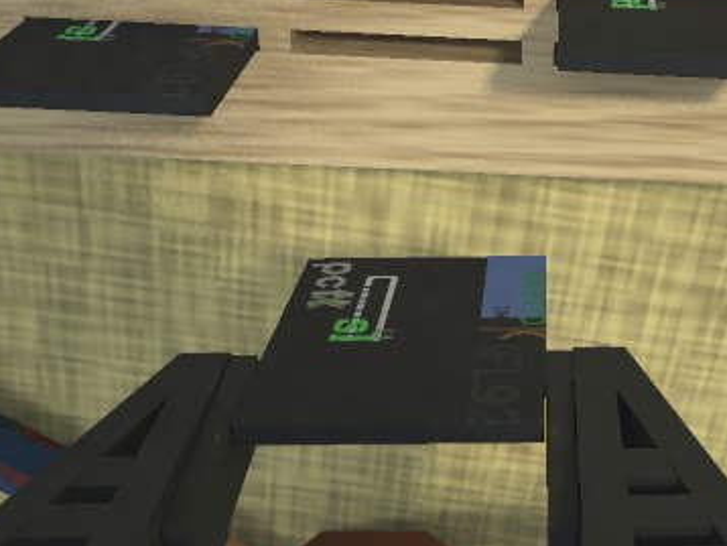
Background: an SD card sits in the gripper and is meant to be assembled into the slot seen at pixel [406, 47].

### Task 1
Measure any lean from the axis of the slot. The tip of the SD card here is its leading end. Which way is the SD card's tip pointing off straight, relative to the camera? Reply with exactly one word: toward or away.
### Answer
away
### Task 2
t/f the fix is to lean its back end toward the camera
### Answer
false
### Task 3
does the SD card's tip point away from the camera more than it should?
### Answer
yes
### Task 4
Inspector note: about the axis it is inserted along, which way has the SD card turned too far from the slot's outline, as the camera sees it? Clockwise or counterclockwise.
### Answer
counterclockwise
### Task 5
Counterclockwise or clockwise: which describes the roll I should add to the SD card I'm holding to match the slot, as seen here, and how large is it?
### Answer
Clockwise, 4°.
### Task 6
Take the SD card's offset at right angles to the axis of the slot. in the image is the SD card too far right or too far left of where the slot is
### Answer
too far right
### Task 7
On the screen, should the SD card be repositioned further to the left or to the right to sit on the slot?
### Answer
It should be repositioned further to the left.
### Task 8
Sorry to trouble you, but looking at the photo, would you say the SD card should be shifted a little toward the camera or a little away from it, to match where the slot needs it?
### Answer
toward
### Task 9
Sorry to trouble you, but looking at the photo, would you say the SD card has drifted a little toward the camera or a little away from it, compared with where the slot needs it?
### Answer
away
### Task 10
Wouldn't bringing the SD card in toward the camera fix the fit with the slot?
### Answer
Yes
